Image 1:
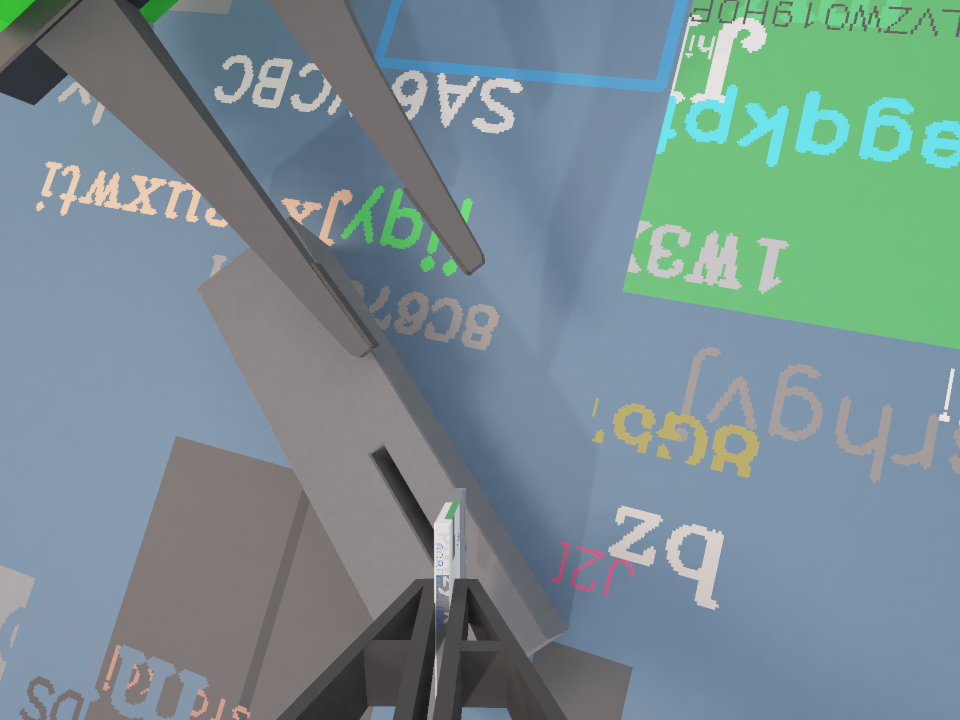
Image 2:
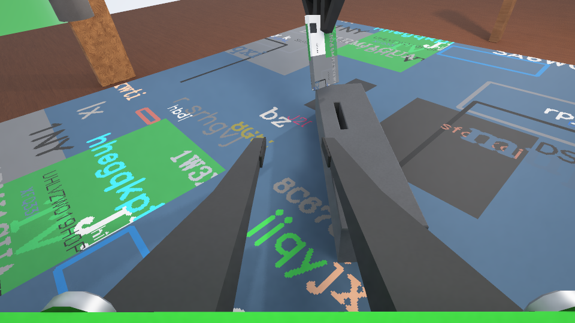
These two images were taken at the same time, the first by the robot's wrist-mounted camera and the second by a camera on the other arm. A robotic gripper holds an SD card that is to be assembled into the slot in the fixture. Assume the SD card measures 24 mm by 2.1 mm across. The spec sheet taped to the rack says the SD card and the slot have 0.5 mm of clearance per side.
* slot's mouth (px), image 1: (408, 504)
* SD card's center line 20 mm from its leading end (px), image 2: (322, 43)
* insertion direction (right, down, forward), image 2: [0.06, 0.77, 0.64]
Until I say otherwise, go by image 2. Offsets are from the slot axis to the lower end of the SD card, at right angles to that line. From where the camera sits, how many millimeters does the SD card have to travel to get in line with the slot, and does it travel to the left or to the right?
7.3 mm, to the right
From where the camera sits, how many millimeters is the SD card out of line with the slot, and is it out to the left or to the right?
7.3 mm, to the left
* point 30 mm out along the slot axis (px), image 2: (344, 50)
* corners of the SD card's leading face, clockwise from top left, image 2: (311, 90), (335, 82), (339, 82), (315, 90)
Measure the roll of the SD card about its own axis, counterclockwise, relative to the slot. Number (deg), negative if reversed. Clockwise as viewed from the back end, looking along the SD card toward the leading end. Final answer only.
-35
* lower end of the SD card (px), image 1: (460, 558)
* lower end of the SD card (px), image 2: (326, 86)
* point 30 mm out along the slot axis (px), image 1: (336, 492)
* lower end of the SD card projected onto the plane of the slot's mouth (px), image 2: (325, 100)
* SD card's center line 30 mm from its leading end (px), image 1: (444, 612)
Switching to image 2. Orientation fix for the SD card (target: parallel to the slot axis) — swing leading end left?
yes
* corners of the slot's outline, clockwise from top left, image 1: (370, 453), (383, 444), (450, 558), (436, 568)
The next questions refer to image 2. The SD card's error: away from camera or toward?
Away from the camera.
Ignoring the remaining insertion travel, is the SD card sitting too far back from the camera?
Yes.
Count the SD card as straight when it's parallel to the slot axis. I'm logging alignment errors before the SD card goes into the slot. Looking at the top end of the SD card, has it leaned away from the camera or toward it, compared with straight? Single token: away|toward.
away
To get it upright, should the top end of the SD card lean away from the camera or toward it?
toward
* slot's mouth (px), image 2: (340, 114)
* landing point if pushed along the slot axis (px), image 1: (473, 558)
